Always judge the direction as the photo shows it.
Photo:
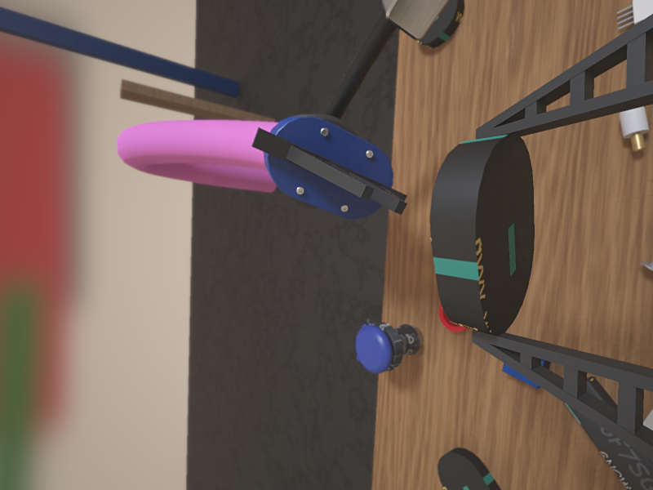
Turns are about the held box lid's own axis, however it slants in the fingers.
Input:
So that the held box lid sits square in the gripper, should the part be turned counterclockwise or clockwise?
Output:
Clockwise
